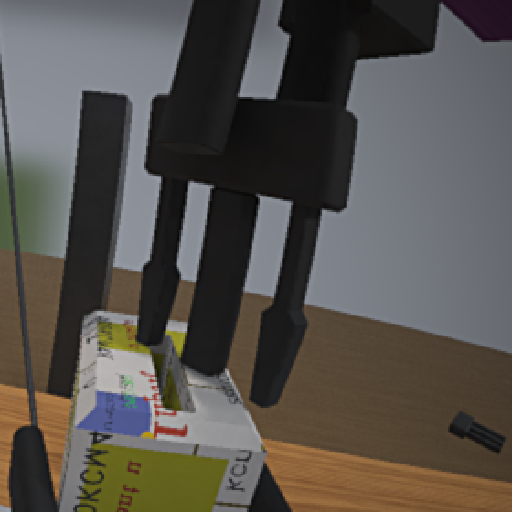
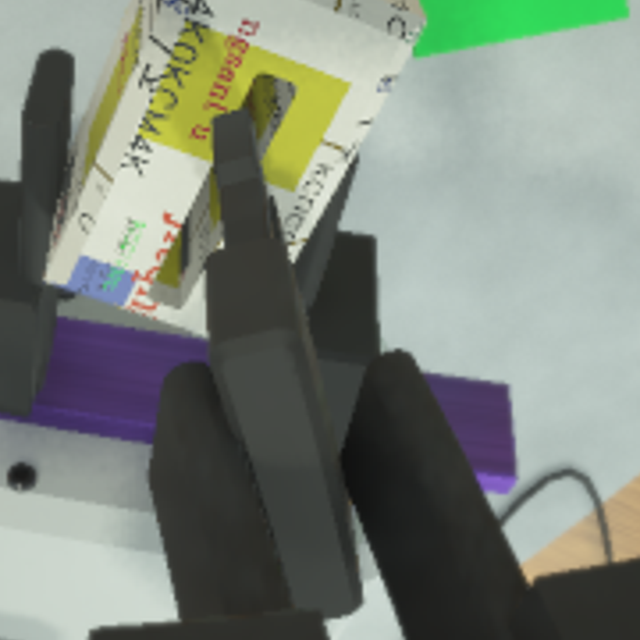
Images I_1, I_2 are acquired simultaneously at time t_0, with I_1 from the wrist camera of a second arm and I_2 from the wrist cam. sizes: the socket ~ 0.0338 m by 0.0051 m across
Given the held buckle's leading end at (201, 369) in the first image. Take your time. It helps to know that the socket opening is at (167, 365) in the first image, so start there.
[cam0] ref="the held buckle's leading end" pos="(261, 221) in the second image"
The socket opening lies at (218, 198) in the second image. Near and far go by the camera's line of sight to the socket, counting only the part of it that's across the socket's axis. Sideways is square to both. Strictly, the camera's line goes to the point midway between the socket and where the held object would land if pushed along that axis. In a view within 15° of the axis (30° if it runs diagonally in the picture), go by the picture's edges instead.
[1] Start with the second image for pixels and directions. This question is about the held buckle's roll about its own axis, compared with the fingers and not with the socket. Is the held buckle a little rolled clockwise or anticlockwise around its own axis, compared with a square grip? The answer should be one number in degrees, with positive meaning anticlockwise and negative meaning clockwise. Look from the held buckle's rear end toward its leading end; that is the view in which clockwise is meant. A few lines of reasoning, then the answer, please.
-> Across its leading end, its midline runs from (243, 226) to (280, 216)
Square in the fingers, that would run from (242, 219) to (280, 222)
So it's rolled about 22° anticlockwise
=> 22
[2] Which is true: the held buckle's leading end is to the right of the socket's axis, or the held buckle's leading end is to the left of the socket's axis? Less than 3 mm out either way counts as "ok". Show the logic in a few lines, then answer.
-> Leading end at (261, 221), socket at (218, 198)
Gap along the axis ≈ 0.4 mm
Pushed straight in, it lands at (261, 219)
Its miss has a component of 41.8 px to the right
Scale that way ≈ 8.55 px/mm
Offset = 41.8 / 8.55 = 4.9 mm
=> right
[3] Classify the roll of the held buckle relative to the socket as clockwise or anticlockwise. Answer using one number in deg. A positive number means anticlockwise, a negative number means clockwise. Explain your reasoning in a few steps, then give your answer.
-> Across its leading end, its midline runs from (243, 226) to (280, 216)
Matched to the socket, that would run from (244, 215) to (278, 227)
So it's rolled about 39° anticlockwise
=> 39
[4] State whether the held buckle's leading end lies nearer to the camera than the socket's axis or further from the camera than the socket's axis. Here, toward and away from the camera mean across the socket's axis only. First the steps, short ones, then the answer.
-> The second image: leading end at (261, 221), socket at (218, 198)
The first image: leading end at (201, 369), socket at (167, 365)
Let g be the gap along the axis, d the offset away from the second image's camera, and s the offset to the right in the second image
s ≈ 4.9 mm
In the second image it looks 2.8 mm out along the axis: 0.55 g + 0.84 d - 0.03 s = 2.8
In the first image it looks 0.5 mm out along the axis: 0.94 g - 0.28 d + 0.22 s = 0.5
Solving: g = 0.4 mm, d = 3.3 mm
=> further
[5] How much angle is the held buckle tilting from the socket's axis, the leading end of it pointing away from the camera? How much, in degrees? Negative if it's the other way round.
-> 1
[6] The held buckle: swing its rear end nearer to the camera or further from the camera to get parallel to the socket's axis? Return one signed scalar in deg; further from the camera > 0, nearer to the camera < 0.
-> 1
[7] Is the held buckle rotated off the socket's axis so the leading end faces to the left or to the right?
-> left
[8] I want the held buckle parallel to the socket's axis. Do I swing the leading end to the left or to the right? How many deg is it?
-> right, 2 deg
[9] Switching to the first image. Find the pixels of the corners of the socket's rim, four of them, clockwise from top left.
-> (145, 330), (170, 334), (197, 413), (162, 409)
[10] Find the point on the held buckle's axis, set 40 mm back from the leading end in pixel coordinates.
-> (243, 124)
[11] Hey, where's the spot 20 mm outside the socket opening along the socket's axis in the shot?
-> (188, 247)
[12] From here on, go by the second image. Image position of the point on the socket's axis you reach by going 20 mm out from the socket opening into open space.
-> (221, 308)
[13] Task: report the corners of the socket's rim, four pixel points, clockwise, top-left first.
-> (257, 69), (300, 85), (181, 310), (143, 298)
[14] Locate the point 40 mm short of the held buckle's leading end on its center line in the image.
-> (294, 472)
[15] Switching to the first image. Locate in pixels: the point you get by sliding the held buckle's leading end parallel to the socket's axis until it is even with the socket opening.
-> (201, 371)
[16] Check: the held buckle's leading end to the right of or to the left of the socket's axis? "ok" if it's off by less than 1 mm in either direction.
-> right
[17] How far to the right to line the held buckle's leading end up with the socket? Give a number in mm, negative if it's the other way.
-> -5.9
